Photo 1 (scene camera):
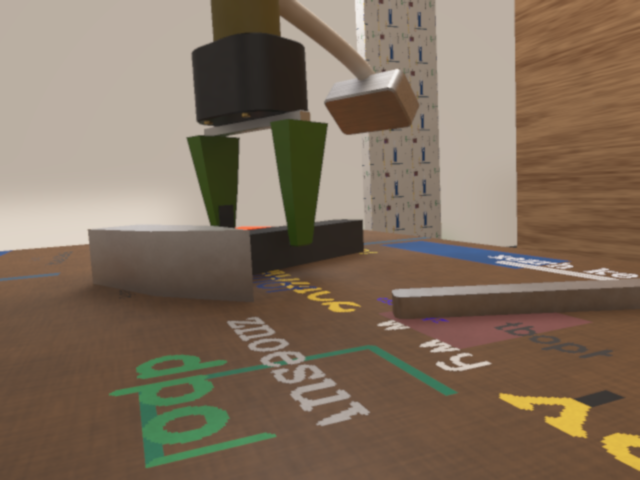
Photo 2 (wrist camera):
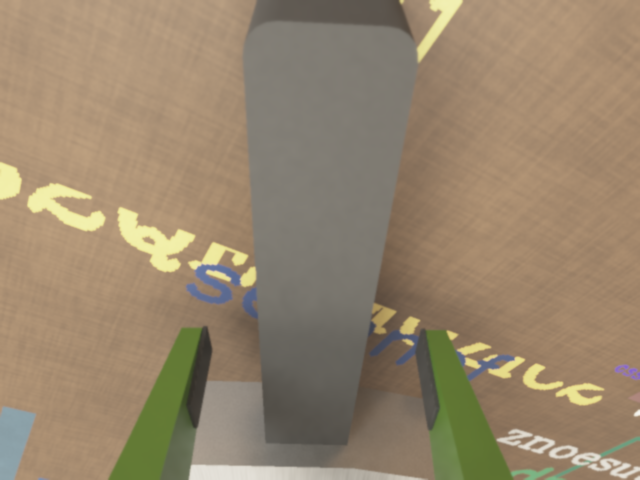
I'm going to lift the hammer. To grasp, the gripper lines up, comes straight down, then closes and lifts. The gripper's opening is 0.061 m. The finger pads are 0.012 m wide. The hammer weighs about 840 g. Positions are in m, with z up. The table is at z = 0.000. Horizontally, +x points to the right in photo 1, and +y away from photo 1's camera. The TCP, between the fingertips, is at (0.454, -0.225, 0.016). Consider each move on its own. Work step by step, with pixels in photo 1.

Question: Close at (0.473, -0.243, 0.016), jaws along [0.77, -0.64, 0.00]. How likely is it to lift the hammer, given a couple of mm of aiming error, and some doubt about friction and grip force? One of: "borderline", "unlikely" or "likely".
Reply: Open fingertips: (252, 243) and (327, 247)
Their height above the table: 0.016 m
Way in: a finger hits the hammer at (244, 232).
Answer: unlikely

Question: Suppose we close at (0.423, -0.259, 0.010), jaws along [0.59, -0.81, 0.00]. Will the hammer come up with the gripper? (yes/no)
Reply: Open fingertips: (179, 258) and (221, 268)
Their height above the table: 0.010 m
Way in: a finger hits the hammer at (208, 228).
Answer: no
